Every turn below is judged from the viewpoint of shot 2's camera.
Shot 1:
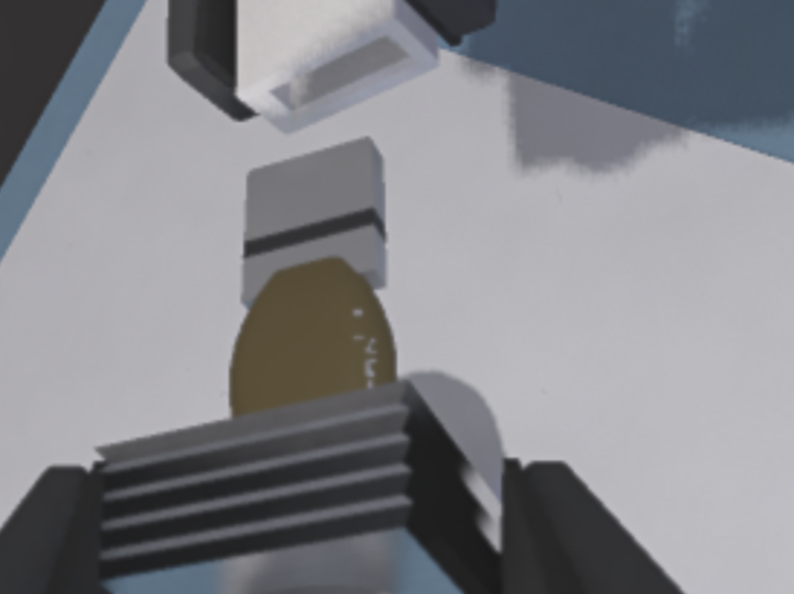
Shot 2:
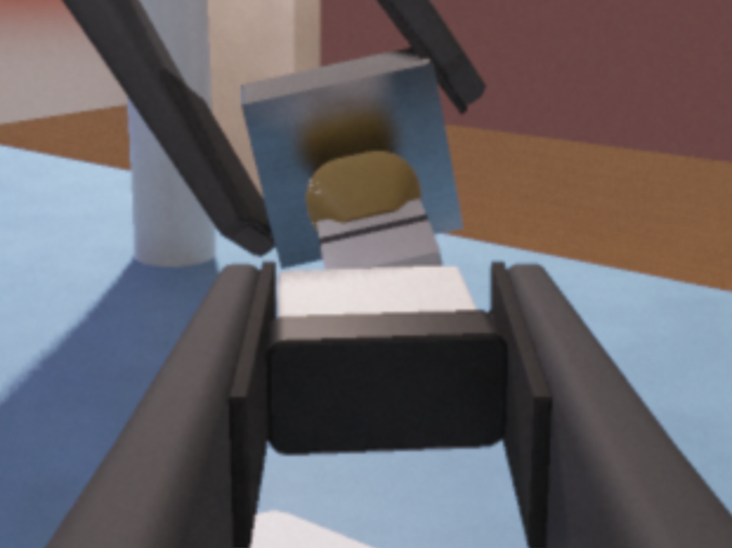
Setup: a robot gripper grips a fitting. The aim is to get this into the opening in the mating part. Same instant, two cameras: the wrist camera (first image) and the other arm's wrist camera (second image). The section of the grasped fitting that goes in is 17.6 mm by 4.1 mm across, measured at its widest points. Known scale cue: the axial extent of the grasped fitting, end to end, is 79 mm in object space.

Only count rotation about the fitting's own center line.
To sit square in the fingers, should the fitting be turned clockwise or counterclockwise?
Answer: counterclockwise
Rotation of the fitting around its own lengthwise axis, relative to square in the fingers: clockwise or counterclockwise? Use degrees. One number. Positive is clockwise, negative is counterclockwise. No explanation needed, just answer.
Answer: 24.8
